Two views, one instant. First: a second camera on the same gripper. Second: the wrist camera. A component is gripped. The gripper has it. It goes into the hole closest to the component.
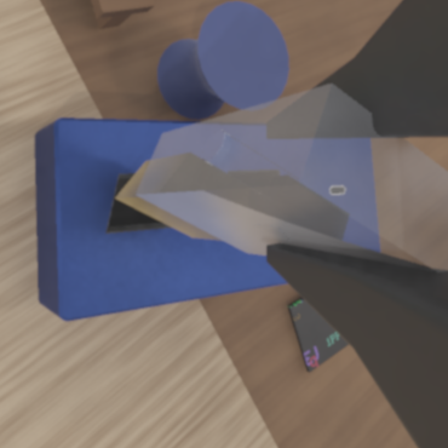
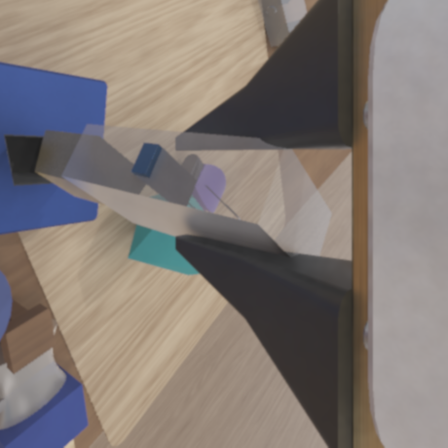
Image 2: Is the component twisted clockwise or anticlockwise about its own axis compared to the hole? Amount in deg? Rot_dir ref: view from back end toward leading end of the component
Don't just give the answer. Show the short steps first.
Across its leading end, its midline runs from (54, 183) to (70, 150)
Matched to the hole, that would run from (61, 185) to (63, 147)
So it's rolled about 28° clockwise
=> 28 deg clockwise

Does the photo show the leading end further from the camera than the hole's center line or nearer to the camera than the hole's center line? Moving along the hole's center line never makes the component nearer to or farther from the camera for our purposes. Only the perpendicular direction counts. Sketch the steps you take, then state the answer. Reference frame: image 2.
Image 2: leading end at (62, 166), hole at (42, 160)
Image 1: leading end at (162, 197), hole at (153, 200)
Let g be the gap along the axis, d the offset away from image 2's camera, and s the offset downward in image 2
s ≈ 0.8 mm
In image 2 it looks 8.1 mm out along the axis: 0.58 g + 0.82 d = 8.1
In image 1 it looks 2.9 mm out along the axis: 0.43 g - 0.89 d + 0.14 s = 2.9
Solving: g = 10.9 mm, d = 2.1 mm
=> further

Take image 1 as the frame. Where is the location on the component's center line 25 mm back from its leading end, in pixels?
(200, 195)

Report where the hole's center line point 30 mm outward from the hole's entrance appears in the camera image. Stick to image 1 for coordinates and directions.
(196, 199)

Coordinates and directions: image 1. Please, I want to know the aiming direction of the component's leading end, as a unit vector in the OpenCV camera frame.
[-0.48, 0.11, 0.87]

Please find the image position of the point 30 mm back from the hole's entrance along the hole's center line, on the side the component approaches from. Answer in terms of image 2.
(90, 170)

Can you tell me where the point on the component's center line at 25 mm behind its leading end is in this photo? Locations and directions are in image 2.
(106, 175)

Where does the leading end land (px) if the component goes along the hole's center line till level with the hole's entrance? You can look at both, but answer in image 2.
(46, 163)

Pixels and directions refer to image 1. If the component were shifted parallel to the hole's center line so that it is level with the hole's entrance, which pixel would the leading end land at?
(148, 197)

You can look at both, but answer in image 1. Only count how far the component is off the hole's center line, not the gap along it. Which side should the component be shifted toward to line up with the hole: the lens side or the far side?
the far side

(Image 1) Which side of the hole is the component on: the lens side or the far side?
the lens side
